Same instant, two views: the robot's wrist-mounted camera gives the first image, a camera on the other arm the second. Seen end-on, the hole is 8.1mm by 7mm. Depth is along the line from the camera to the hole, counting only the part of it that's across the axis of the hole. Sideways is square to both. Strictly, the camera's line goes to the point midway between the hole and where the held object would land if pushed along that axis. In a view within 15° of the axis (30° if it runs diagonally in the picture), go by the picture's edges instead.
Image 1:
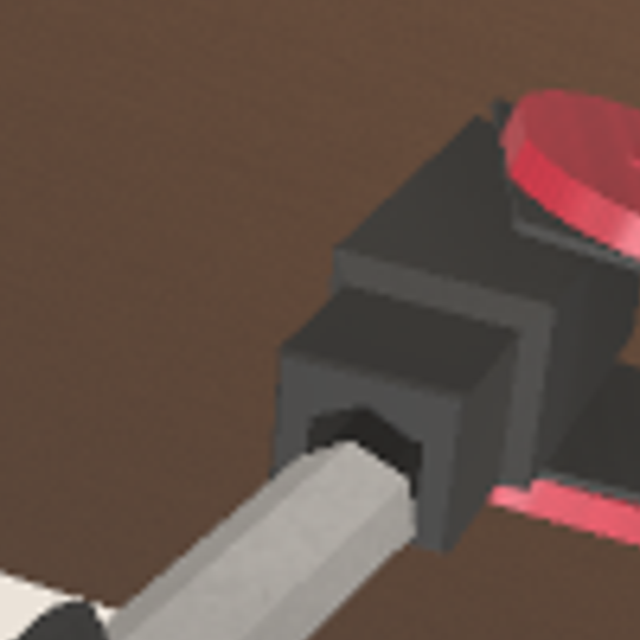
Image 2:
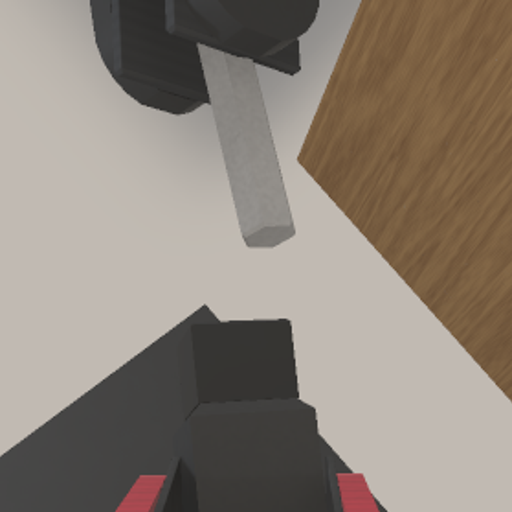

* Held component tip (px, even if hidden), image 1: (362, 490)
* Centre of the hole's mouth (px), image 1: (364, 457)
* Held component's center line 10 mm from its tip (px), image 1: (258, 586)
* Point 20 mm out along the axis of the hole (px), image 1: (217, 630)
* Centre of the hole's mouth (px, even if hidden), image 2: (232, 331)
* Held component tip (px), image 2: (269, 236)
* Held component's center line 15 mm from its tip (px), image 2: (244, 133)
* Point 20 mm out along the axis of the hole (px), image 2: (216, 181)
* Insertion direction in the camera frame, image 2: [0.11, 0.99, -0.12]
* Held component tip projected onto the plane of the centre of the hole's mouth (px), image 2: (279, 322)
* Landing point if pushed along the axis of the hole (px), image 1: (433, 403)
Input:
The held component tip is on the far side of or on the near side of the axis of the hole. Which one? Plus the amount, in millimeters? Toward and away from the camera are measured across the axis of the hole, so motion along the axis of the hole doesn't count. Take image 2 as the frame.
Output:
Near side, 2 mm
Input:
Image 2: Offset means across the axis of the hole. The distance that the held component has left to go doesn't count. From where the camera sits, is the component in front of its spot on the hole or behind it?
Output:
in front
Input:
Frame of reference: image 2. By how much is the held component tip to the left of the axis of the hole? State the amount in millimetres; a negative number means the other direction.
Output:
-6
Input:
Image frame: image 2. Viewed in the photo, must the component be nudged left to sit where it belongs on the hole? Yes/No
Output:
Yes
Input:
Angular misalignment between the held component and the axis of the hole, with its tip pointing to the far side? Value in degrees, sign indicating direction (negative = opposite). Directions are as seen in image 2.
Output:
-7.2
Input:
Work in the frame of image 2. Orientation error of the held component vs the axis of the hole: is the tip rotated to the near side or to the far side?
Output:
Near side
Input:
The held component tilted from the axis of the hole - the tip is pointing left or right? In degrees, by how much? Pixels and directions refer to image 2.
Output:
Right, 6.5°
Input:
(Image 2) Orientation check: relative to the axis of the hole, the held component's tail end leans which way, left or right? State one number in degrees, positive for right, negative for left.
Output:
-6.5
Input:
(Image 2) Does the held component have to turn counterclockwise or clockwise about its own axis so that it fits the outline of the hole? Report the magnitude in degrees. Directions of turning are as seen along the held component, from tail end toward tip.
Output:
Clockwise, 8.6°
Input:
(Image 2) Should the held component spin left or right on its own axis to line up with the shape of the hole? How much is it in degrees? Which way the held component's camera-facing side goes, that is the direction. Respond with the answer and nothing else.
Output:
Left, 8.6°
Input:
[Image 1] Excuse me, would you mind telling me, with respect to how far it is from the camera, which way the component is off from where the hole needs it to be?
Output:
Too near the camera
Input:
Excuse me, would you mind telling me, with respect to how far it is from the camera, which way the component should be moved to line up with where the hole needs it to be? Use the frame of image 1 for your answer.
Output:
Farther from the camera
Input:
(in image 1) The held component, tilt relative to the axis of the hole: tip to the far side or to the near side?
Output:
Near side
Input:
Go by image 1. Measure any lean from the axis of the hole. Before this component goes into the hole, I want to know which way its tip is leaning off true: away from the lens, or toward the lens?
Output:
Toward the lens
